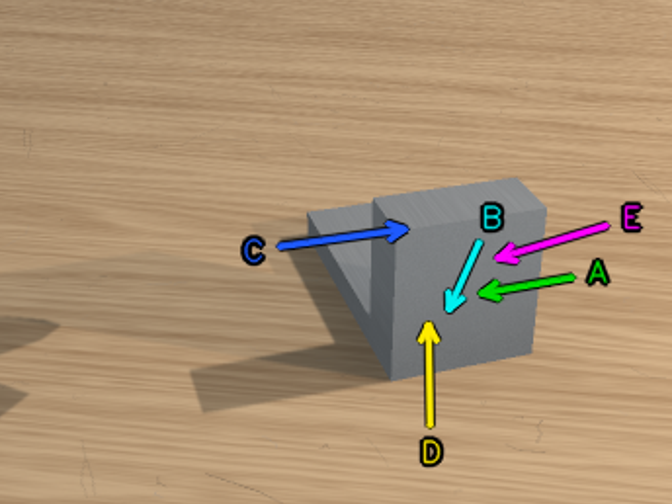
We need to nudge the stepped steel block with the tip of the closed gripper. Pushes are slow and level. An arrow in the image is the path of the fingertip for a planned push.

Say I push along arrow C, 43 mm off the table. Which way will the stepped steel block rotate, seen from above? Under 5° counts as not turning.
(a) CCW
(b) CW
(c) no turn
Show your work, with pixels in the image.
The push goes from (280, 246) to (404, 229).
In the image, it goes mostly right.
The center of mass is at (431, 271). Projected to the push's height, it's at (435, 194).
The push's line passes below the center of mass.
Pushing right, below the center of mass, turns it counterclockwise.
Answer: a
